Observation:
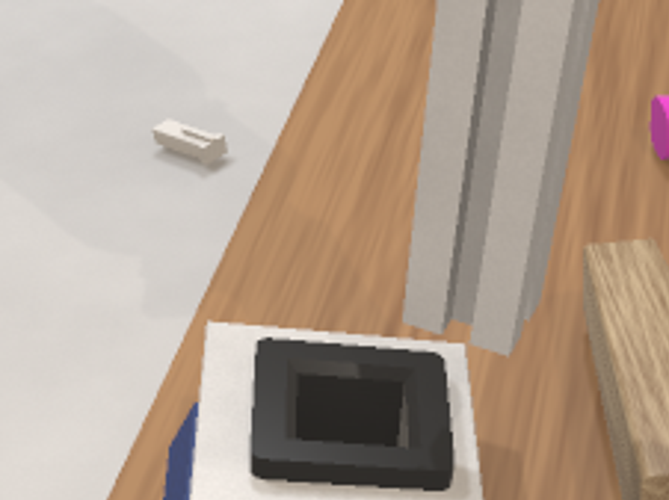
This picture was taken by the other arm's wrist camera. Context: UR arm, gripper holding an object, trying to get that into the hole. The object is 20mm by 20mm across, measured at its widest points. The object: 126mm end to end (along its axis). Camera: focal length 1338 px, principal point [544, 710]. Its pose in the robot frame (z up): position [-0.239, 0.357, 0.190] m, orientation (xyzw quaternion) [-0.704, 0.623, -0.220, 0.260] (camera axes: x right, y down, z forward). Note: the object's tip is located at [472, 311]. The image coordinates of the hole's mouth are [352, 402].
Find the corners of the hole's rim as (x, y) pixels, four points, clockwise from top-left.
[297, 364], [405, 373], [410, 441], [296, 432]
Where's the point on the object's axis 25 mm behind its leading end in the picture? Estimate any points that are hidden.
[492, 181]
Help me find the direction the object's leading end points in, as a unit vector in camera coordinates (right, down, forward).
[-0.17, 0.65, 0.74]
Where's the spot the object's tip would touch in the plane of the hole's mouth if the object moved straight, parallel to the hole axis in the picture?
[457, 411]
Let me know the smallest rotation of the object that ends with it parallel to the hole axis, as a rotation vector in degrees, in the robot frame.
[0, 0, 0]
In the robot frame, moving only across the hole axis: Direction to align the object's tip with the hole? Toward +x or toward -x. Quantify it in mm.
-x, 4.2 mm
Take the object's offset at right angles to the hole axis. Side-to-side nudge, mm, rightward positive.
-20.0 mm
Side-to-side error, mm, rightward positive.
20.0 mm
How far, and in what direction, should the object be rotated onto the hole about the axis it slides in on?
22.2 degrees counterclockwise
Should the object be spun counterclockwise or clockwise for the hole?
Counterclockwise
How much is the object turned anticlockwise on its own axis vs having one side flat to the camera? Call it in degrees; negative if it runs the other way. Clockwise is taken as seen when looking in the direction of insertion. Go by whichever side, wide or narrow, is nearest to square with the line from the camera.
-13.2
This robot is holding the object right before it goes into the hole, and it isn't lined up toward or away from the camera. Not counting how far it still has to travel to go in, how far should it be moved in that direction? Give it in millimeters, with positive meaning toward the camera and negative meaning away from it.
+1.9 mm
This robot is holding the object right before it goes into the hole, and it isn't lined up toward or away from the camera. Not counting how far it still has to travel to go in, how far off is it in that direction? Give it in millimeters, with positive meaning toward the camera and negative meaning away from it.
-1.9 mm
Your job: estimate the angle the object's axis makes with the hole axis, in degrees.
0.0°
